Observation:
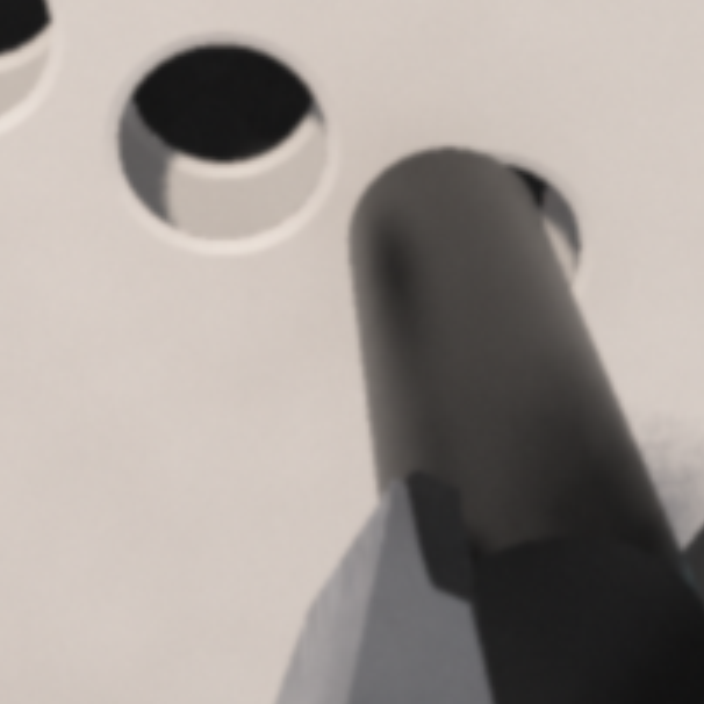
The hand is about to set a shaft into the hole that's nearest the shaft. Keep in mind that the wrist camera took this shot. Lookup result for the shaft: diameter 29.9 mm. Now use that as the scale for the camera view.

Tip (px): (444, 240)
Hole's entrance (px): (481, 258)
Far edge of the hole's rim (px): (503, 343)
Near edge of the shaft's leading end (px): (419, 151)
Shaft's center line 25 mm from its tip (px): (461, 304)
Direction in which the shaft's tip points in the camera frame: [0.00, -0.47, 0.88]
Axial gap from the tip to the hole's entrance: 4 mm
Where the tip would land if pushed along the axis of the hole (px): (441, 229)

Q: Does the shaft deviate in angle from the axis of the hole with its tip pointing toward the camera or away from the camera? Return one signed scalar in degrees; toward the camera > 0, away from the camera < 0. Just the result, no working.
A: -5

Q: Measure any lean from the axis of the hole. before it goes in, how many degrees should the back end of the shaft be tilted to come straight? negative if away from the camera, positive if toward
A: -5°

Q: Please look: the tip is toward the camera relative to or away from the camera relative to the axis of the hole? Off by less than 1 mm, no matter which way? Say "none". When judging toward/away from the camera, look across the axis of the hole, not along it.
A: Toward

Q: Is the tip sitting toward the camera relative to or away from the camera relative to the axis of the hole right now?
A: Toward
